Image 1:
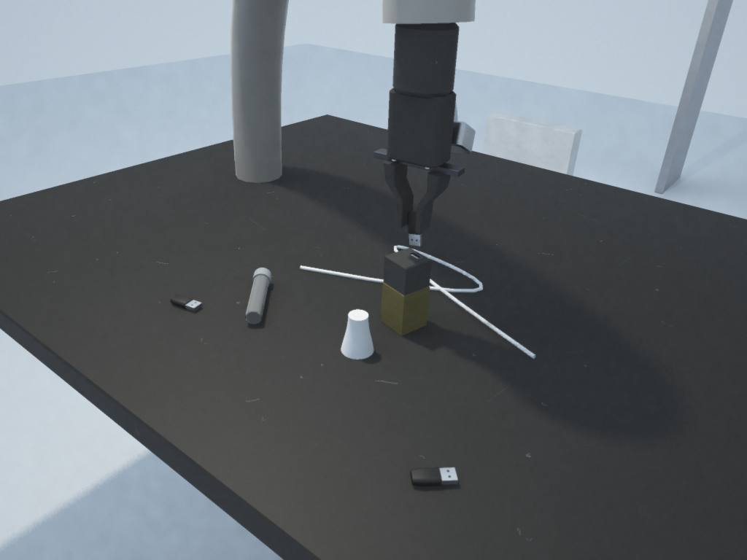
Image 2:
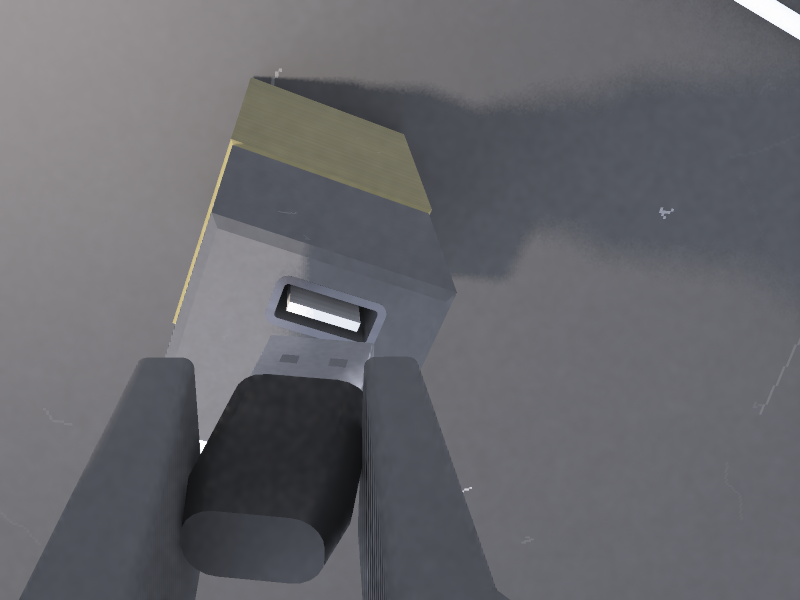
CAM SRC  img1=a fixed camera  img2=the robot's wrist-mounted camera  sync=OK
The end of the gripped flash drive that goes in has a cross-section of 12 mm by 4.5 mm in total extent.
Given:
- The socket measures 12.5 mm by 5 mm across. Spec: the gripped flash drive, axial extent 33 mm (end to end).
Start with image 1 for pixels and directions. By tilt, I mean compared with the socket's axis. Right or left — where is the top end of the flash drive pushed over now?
It is pushed over to the left.

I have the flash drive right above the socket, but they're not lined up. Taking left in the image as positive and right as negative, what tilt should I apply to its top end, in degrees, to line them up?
-7.3°

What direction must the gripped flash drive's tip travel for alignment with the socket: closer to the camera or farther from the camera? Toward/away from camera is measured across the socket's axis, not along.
closer

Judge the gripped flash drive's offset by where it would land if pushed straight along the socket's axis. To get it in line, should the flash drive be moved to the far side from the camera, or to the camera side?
To the camera side, 0.6 mm.

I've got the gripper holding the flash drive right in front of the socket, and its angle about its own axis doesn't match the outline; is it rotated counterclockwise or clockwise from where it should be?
It's rotated 19.0° counterclockwise from where it should be.

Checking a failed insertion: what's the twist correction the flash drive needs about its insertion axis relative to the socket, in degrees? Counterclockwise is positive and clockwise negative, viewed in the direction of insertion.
-19.0°

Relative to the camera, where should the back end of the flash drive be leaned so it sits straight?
Toward the camera

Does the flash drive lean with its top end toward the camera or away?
away

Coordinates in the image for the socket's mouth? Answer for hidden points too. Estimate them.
[415, 255]

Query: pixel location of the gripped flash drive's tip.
[415, 245]

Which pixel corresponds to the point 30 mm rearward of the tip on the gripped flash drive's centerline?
[414, 215]

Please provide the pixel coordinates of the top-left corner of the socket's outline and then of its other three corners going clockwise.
[409, 253], [413, 252], [421, 257], [417, 258]

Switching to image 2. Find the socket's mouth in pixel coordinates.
[326, 314]

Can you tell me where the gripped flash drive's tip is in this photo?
[322, 355]

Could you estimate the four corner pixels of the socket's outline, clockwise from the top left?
[285, 282], [379, 311], [365, 344], [272, 316]

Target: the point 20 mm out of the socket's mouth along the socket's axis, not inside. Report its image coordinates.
[329, 402]

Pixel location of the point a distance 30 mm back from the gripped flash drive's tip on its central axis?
[261, 522]

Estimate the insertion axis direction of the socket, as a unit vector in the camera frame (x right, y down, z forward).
[-0.10, -0.45, 0.89]

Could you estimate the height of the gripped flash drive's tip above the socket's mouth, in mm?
11.0 mm

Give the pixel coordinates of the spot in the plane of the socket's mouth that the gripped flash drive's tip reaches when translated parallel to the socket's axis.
[321, 311]

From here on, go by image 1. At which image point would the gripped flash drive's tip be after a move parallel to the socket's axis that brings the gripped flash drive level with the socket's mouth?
[415, 255]
